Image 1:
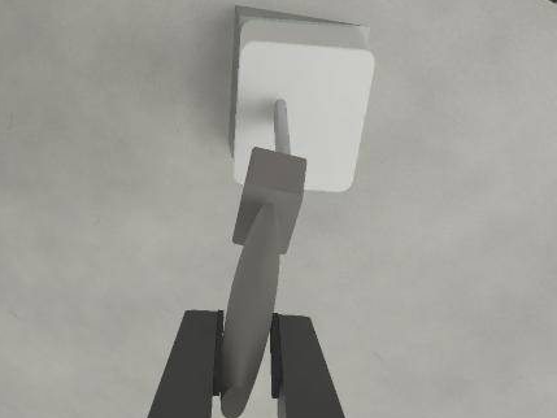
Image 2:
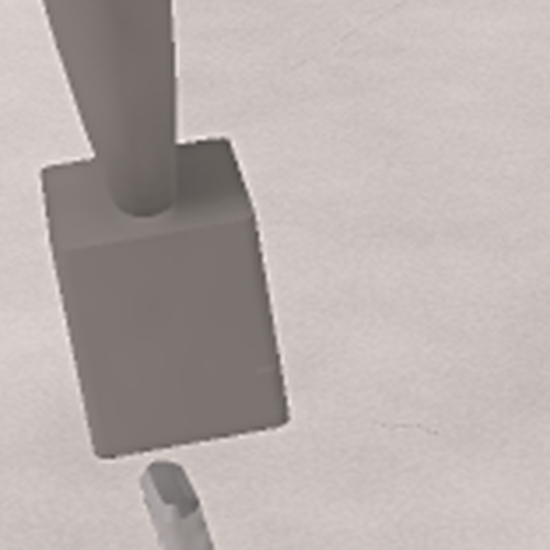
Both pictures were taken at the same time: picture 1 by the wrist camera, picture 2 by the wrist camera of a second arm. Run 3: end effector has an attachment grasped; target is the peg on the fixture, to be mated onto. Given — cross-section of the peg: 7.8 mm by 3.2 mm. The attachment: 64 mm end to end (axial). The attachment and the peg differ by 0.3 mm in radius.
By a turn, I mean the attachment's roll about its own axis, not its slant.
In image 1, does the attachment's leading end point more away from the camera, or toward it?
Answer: Away
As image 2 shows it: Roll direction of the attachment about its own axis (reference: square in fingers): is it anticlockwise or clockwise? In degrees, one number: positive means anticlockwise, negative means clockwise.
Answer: -7
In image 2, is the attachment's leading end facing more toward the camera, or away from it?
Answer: Away
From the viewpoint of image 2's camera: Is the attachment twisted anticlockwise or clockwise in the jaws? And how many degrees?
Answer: Clockwise, 7°
